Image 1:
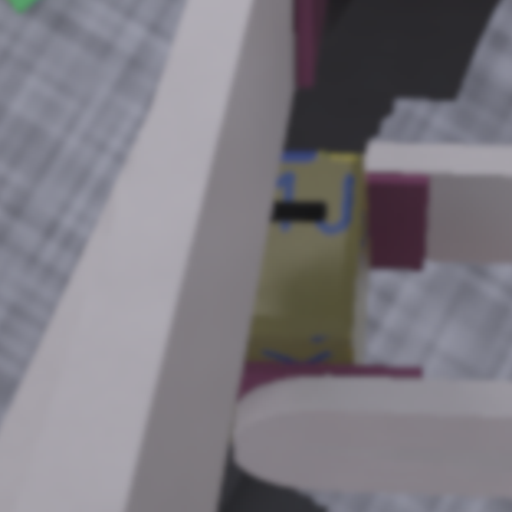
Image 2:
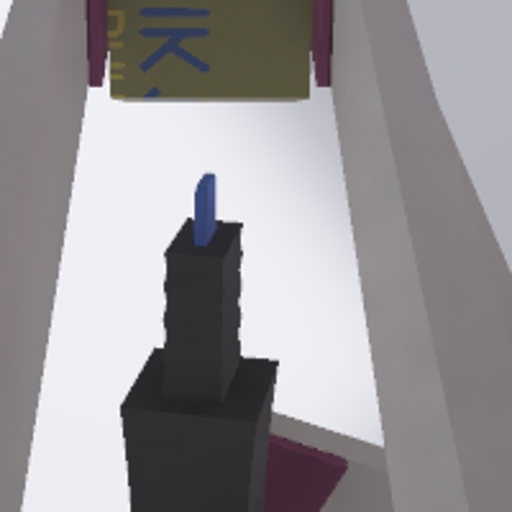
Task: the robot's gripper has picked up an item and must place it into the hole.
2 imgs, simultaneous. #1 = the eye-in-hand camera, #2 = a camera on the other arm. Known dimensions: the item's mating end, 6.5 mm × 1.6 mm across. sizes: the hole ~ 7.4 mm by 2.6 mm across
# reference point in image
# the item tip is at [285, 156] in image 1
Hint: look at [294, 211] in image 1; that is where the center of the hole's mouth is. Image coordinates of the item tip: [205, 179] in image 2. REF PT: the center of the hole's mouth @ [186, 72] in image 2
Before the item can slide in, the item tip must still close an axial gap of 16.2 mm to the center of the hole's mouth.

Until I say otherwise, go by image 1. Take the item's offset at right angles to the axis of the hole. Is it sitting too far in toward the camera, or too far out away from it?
Too far in toward the camera

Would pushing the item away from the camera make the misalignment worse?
No

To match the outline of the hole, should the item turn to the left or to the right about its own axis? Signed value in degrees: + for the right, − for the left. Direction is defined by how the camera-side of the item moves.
-12
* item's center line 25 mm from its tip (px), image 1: [359, 31]
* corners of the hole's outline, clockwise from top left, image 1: [264, 201], [326, 202], [325, 221], [262, 220]
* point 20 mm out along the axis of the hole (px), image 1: [285, 118]
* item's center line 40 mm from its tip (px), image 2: [200, 487]
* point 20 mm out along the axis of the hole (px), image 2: [187, 204]
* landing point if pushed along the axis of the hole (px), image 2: [206, 72]
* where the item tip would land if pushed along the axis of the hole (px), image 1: [292, 229]
